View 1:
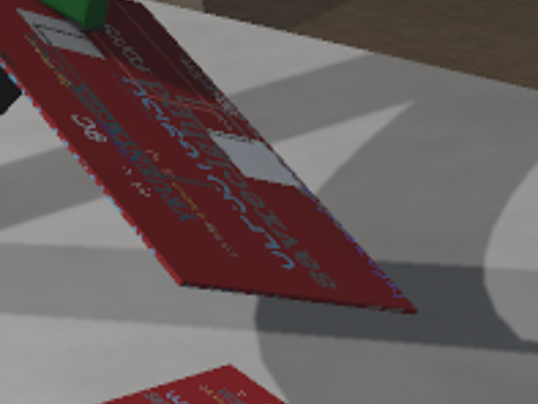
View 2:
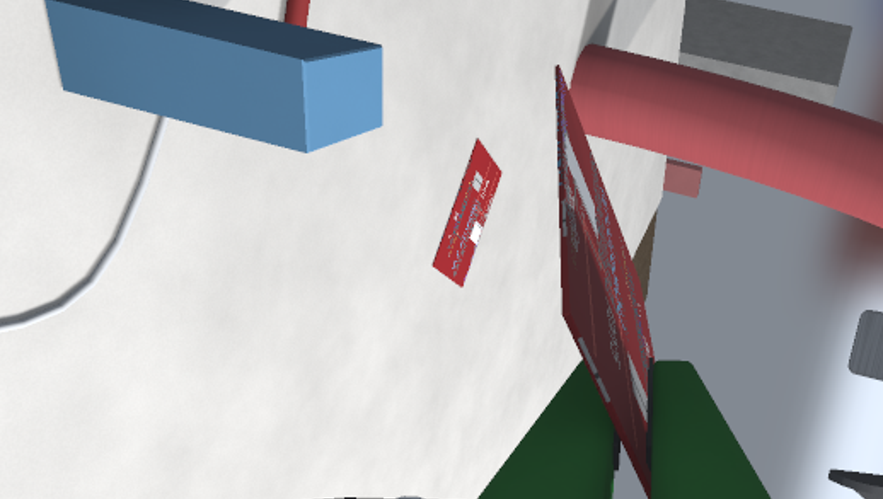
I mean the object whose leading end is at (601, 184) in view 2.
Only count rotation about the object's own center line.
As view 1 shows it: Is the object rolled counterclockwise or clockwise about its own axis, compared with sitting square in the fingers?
Clockwise
